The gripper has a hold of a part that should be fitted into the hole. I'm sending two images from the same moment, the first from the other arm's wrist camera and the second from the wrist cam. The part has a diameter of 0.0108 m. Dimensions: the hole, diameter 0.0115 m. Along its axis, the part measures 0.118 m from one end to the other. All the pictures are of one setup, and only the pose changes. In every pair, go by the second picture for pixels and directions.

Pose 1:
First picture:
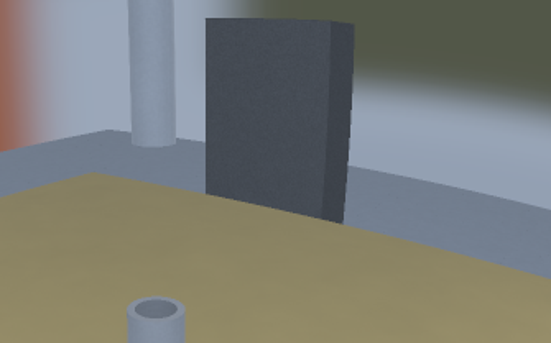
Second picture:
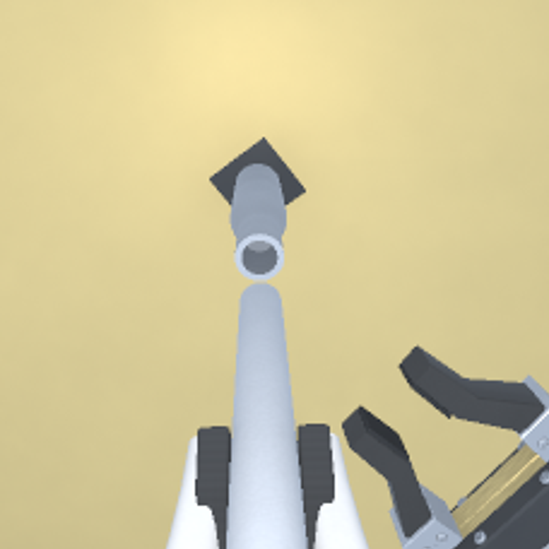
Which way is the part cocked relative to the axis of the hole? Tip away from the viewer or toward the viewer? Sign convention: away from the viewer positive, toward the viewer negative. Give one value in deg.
0.0

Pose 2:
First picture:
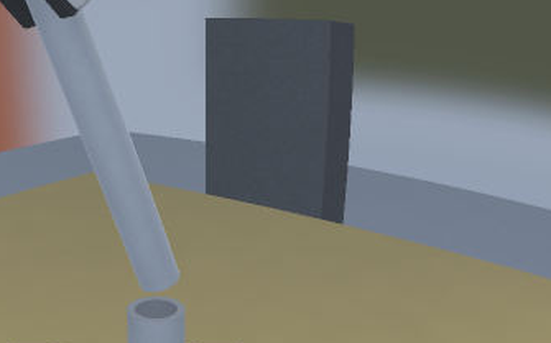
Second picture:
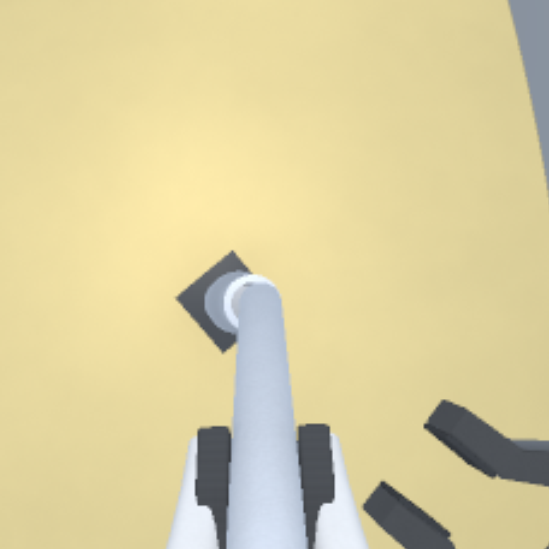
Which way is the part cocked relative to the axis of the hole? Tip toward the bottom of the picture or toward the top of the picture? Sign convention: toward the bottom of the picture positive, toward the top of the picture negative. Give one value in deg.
-18.6
